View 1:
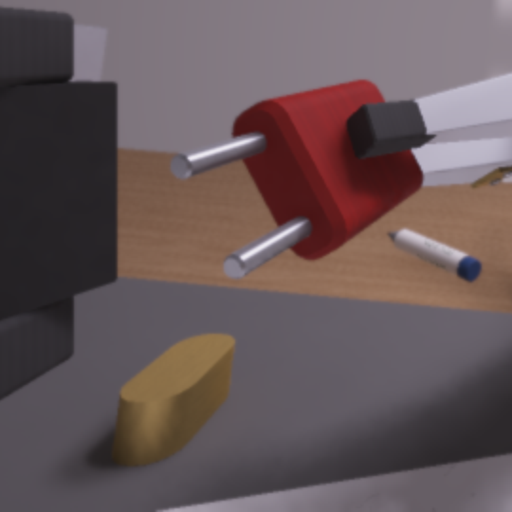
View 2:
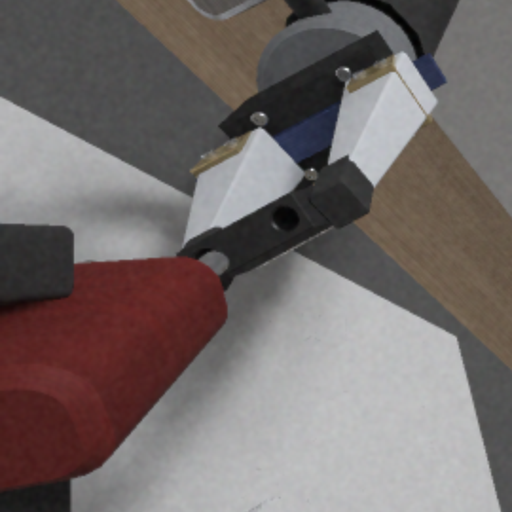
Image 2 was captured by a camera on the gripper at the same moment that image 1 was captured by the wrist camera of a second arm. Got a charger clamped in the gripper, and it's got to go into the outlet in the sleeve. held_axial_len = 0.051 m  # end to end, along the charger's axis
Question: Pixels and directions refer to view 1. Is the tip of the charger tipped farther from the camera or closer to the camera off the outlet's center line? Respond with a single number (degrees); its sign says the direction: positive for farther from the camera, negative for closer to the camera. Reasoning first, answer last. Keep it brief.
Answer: Tip at [205, 217]
30 mm back along its center line: [328, 163]
If it were straight, that would be at [354, 176]
The difference has a component of 19.6 px farther from the camera
At about 3.13 px/mm, that's 19.6 / 3.13 = 6.3 mm
Its back end leans asin(6.3 / 30) = 12° that way, so its tip points closer to the camera
Answer: -12
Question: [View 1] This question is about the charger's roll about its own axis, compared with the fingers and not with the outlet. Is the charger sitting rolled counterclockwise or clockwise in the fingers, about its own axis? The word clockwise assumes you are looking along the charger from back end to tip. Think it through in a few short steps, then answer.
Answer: Across its tip, its midline runs from [172, 156] to [237, 279]
Square in the fingers, that would run from [168, 159] to [242, 276]
So it's rolled about 5° counterclockwise
Answer: counterclockwise
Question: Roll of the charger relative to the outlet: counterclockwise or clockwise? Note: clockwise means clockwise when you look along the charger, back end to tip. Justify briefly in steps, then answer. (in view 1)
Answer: Across its tip, its midline runs from [172, 156] to [237, 279]
Matched to the outlet, that would run from [198, 149] to [211, 284]
So it's rolled about 28° clockwise
Answer: clockwise
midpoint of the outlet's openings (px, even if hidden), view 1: [103, 177]
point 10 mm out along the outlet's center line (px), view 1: [183, 163]
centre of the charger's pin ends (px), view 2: [157, 265]
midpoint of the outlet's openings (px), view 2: [245, 240]
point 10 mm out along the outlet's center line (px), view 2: [214, 248]
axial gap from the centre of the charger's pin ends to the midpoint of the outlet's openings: 12.3 mm
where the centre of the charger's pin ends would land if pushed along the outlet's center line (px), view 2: [201, 253]
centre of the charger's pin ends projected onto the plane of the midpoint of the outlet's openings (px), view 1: [109, 244]
